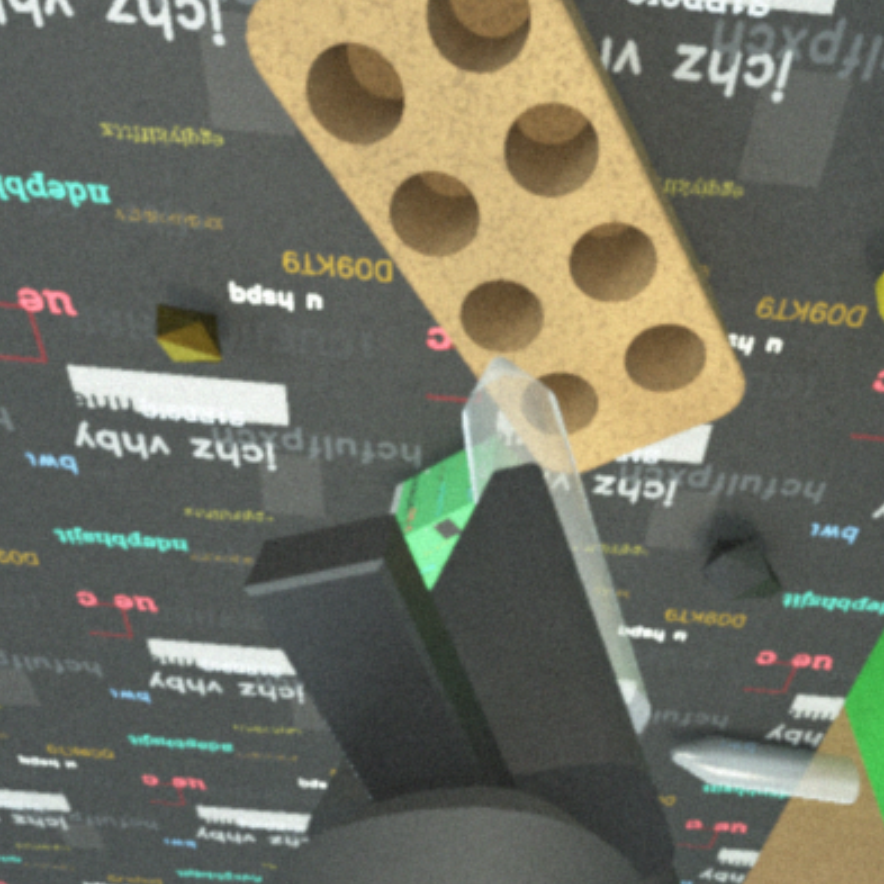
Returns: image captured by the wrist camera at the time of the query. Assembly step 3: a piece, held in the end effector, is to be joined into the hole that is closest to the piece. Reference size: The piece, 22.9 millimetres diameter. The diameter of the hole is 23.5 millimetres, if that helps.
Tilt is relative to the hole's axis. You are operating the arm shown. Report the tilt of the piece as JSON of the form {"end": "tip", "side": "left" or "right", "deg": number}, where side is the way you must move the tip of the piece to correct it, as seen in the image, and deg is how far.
{"end": "tip", "side": "right", "deg": 10.9}
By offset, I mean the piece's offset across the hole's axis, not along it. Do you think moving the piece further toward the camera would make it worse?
No
